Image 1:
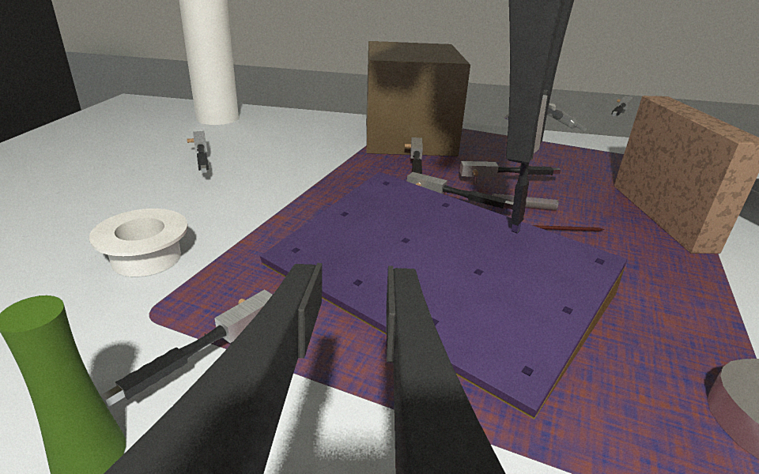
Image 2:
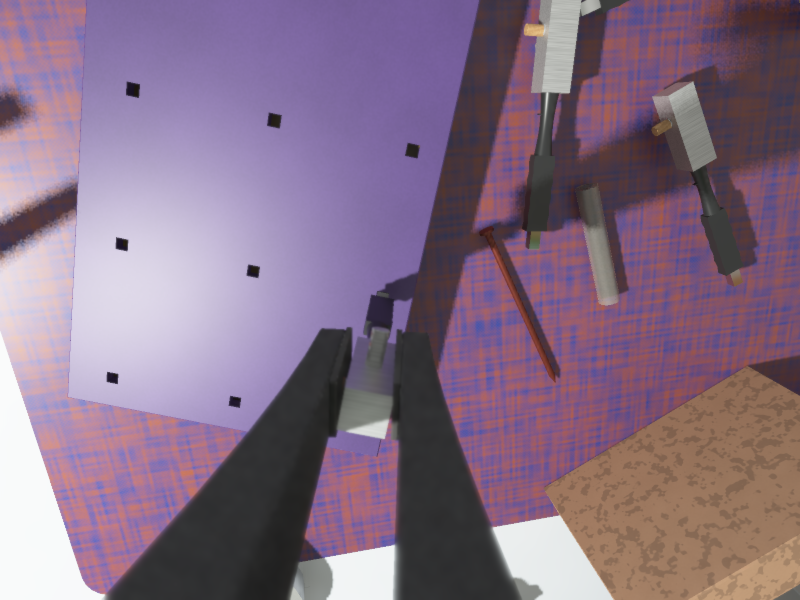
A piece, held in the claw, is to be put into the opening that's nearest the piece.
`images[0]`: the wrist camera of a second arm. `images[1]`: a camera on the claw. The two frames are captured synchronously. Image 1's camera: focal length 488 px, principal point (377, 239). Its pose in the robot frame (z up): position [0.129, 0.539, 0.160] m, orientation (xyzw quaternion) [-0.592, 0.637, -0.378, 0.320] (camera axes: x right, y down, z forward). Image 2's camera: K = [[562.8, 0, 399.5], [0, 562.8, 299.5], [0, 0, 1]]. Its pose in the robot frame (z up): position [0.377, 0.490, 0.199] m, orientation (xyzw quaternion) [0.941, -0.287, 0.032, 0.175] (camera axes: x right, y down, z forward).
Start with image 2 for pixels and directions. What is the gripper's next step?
It's lined up and straight, so slide it straight in.
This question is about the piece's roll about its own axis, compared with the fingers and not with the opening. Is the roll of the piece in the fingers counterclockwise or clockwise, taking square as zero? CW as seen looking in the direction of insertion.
Clockwise
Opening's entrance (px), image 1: (515, 230)
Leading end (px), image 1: (515, 230)
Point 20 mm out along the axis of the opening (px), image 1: (519, 202)
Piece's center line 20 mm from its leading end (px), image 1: (519, 201)
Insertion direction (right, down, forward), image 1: [0.07, 0.78, 0.62]
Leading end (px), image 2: (382, 297)
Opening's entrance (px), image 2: (381, 297)
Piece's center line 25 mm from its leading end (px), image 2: (378, 322)
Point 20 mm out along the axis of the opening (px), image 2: (378, 316)
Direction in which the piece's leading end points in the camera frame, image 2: [0.01, -0.28, 0.96]
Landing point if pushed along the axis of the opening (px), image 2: (382, 297)
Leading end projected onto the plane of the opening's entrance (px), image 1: (515, 230)
